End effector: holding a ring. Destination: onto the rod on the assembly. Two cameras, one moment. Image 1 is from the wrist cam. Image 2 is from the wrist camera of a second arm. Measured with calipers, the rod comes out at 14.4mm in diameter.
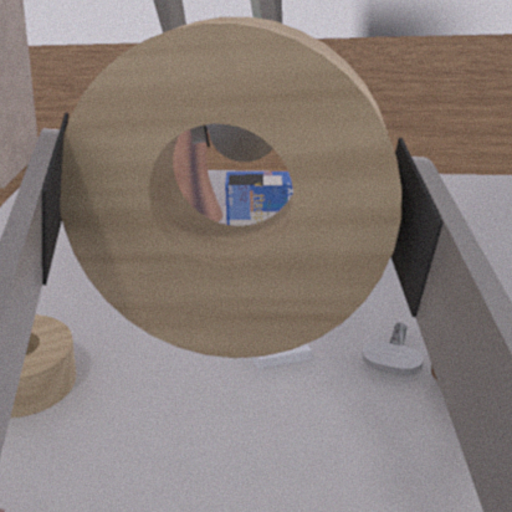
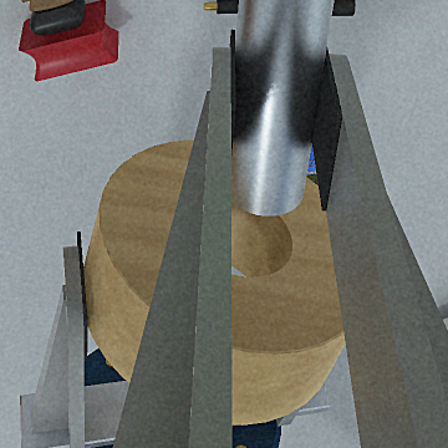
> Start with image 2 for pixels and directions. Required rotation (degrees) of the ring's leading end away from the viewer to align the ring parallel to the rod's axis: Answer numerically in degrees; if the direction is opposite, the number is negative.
-3
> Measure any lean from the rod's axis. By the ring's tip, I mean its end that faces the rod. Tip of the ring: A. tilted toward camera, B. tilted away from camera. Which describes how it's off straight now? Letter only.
B
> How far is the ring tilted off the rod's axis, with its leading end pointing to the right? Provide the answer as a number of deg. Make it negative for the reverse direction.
11
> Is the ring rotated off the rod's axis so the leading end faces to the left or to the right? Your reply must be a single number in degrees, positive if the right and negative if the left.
11
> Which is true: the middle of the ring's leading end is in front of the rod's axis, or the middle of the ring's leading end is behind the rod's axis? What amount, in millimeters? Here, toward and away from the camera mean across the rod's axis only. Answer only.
Behind, 3 mm
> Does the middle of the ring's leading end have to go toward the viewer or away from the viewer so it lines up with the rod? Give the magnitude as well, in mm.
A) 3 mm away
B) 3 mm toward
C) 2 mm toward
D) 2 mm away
B
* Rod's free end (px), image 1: (244, 126)
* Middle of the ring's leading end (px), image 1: (234, 165)
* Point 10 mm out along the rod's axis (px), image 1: (249, 137)
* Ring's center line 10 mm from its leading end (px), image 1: (227, 179)
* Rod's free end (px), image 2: (263, 186)
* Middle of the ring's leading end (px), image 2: (236, 230)
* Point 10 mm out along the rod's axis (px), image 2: (258, 227)
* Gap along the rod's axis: 15 mm
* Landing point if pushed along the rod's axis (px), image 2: (242, 171)
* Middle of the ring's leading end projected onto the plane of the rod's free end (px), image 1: (228, 147)
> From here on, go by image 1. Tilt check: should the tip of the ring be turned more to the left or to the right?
left
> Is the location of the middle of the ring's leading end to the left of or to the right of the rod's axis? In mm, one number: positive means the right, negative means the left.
-3
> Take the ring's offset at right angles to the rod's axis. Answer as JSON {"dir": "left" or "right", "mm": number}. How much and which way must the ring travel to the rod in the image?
{"dir": "right", "mm": 3}
